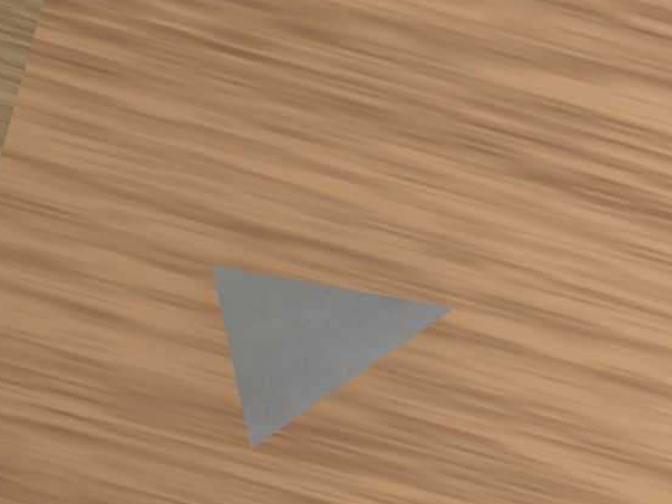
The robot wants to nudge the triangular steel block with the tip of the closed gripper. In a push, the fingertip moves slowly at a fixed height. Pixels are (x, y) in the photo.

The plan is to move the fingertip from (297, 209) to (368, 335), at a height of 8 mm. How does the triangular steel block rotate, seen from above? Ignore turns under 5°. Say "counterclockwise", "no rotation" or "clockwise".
clockwise
